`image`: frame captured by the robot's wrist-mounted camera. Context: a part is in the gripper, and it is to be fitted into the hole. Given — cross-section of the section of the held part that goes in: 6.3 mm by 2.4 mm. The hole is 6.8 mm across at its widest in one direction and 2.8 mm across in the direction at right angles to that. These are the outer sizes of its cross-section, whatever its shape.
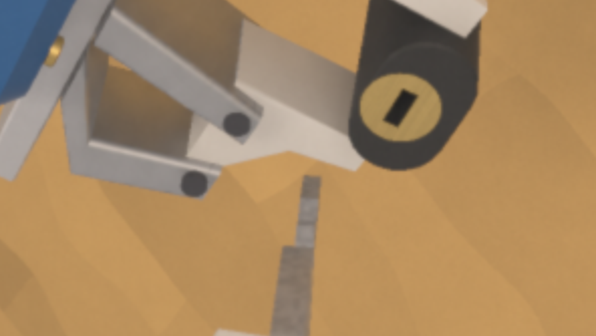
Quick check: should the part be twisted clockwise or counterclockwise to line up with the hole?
clockwise

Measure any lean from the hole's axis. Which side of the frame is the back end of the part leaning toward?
Right

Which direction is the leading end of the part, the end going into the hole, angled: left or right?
left

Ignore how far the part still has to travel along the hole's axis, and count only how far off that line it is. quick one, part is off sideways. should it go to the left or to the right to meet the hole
to the right

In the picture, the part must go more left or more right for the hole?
More right

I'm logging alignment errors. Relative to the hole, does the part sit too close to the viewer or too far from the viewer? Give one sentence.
It sits too close to the viewer.

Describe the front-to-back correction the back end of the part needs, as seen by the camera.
Leaning away from the camera

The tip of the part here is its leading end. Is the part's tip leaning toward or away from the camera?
It's leaning away from the camera.

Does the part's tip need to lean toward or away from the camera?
It needs to lean toward the camera.
